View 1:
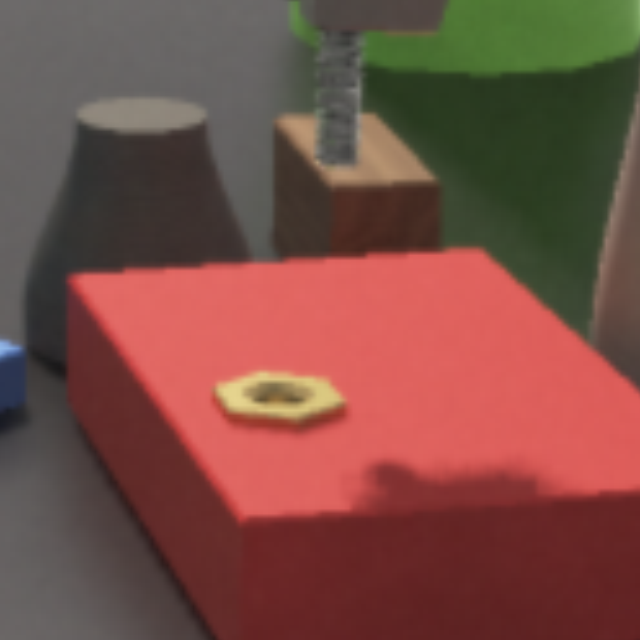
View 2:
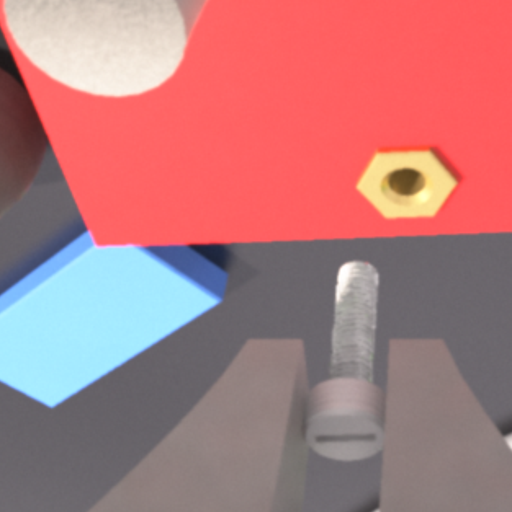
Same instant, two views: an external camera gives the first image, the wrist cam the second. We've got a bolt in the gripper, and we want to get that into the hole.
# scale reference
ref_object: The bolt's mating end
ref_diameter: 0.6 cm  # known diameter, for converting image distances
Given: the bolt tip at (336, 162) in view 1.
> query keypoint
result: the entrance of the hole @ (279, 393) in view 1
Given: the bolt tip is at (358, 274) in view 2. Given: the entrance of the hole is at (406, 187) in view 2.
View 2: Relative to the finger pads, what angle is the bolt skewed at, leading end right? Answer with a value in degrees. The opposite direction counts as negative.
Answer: 0

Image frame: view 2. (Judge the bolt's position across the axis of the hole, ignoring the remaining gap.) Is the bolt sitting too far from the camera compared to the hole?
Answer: No

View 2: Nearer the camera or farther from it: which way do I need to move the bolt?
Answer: Farther from it.
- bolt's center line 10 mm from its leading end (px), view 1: (339, 88)
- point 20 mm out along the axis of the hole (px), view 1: (280, 246)
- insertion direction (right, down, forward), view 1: [0.02, 0.97, 0.23]
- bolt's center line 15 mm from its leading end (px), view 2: (352, 352)
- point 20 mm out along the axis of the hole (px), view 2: (404, 269)
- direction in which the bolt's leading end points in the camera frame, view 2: [0.00, -0.67, 0.75]
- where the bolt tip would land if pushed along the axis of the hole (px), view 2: (368, 149)
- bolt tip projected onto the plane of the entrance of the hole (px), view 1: (333, 374)
